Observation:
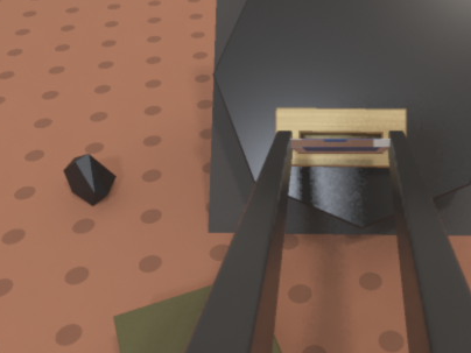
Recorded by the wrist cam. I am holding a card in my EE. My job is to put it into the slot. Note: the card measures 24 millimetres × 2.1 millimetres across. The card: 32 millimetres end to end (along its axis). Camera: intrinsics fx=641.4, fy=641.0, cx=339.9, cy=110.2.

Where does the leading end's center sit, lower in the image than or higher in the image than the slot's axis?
lower
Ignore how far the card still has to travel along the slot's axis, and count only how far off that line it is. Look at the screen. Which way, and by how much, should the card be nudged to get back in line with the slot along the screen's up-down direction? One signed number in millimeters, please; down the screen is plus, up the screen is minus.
-4.3 mm
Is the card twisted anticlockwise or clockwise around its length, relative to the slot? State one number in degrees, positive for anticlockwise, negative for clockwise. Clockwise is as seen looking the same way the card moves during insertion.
+1
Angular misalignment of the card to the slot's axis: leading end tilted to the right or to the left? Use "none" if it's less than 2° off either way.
none
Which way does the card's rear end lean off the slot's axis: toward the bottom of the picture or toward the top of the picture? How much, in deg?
0°
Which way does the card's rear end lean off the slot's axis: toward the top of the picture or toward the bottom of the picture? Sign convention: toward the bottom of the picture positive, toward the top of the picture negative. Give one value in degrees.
0
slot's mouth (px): x=340, y=137
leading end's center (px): x=340, y=150
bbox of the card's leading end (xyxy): [298, 146, 382, 153]
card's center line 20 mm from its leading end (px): x=340, y=146
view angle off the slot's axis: 4°
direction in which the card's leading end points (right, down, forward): [0.00, 0.11, 0.99]
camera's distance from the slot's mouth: 19.3 cm
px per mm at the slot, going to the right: 3.3
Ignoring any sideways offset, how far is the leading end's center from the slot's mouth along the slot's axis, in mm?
Can't tell exactly from nearly end-on: roughly 0 to 12 mm. A look from the side would help.
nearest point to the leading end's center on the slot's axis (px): x=340, y=135
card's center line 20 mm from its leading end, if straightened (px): x=340, y=146
